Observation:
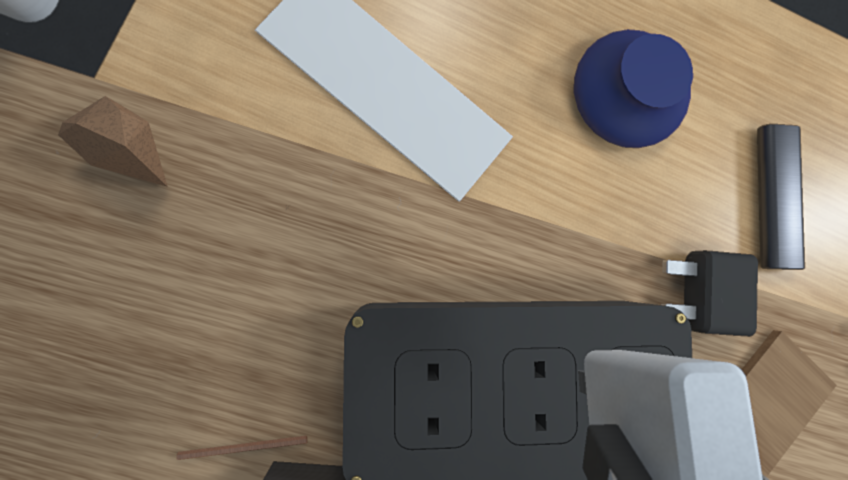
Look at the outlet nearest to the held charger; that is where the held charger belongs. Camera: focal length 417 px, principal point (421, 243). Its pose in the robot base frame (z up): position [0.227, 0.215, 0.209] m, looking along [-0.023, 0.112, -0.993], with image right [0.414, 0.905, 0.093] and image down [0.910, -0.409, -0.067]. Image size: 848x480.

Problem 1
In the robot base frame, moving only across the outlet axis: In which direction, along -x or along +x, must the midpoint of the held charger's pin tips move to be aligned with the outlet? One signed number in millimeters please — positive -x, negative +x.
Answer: -9

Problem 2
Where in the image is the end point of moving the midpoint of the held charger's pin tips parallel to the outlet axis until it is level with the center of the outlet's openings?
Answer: (529, 376)

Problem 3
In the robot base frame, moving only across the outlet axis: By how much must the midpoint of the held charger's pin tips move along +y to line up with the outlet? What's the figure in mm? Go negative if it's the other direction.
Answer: 1

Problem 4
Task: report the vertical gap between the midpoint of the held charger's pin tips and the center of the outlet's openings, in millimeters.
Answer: 51 mm

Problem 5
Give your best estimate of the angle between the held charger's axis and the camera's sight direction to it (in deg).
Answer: 23°

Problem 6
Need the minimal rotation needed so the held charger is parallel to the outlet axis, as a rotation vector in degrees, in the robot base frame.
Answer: [-2, 9, 0]

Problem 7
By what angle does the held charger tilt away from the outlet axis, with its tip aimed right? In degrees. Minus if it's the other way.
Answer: 6

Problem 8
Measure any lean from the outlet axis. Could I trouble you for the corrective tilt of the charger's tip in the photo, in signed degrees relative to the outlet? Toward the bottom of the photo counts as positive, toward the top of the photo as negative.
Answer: -8°

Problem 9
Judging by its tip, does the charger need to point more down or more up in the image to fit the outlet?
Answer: up

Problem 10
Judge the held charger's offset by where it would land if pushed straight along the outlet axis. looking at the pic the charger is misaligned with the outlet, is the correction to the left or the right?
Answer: to the right

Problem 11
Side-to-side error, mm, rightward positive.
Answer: -4 mm

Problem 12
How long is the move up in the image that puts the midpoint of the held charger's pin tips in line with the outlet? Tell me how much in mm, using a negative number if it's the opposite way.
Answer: -8

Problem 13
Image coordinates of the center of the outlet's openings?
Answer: (540, 395)

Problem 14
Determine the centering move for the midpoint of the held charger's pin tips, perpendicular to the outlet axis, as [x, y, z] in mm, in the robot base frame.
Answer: [9.2, 0.7, 0.0]

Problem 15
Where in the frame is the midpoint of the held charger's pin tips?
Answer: (587, 418)
